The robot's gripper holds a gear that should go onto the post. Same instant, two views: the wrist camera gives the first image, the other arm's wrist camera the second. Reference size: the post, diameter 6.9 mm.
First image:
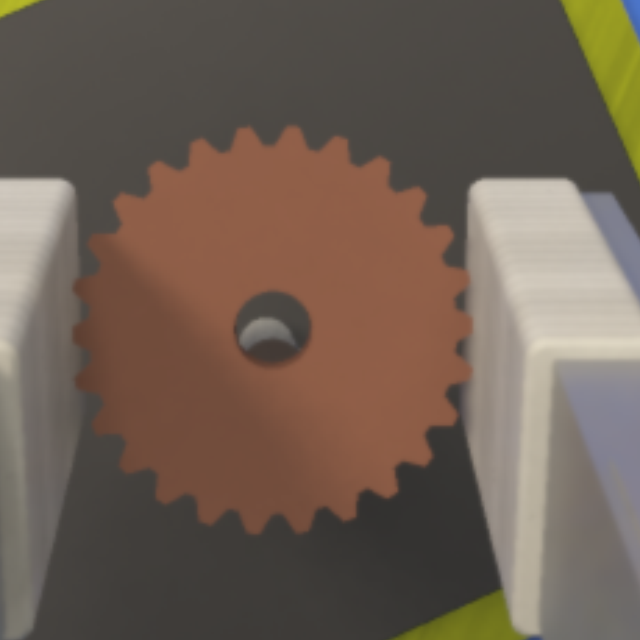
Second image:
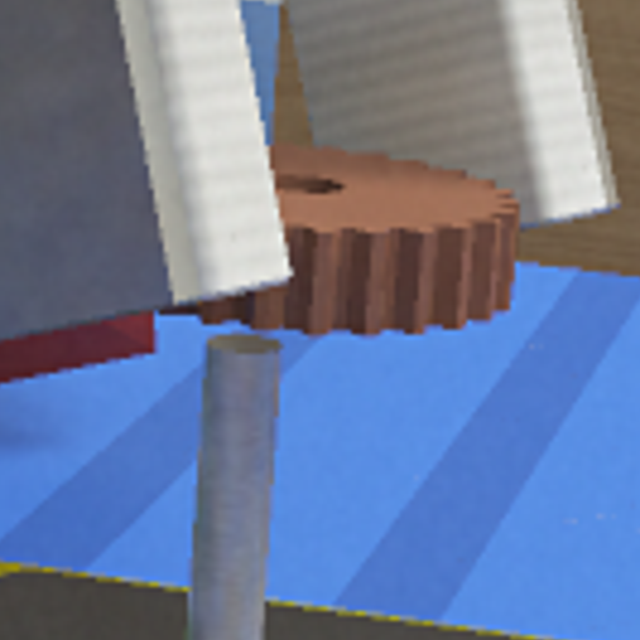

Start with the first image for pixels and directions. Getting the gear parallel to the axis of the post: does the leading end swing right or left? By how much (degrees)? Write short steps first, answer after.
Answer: Leading end at [273, 325]
10 mm back along its center line: [273, 330]
If it were straight, that would be at [275, 330]
The difference has a component of 1.9 px left
At about 10.72 px/mm, that's 1.9 / 10.72 = 0.2 mm
Its back end leans asin(0.2 / 10) = 1° that way, so its leading end points right
Final answer: Left, 1°
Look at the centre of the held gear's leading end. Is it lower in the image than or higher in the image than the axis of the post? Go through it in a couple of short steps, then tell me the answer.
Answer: Leading end at [273, 325], post at [272, 371]
Gap along the axis ≈ 6.6 mm
Pushed straight on, it lands at [272, 322]
Its miss has a component of 49.6 px up in the image
Scale that way ≈ 9.71 px/mm
Offset = 49.6 / 9.71 = 5.1 mm
Final answer: Higher
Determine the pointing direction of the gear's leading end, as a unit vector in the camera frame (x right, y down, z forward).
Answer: [-0.03, 0.01, 1.00]
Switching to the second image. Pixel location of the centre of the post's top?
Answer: [244, 343]
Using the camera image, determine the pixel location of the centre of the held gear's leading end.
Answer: [294, 281]
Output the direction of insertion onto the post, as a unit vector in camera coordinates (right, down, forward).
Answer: [-0.07, 0.99, 0.10]
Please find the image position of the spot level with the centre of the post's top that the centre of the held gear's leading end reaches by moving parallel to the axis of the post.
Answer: [289, 355]
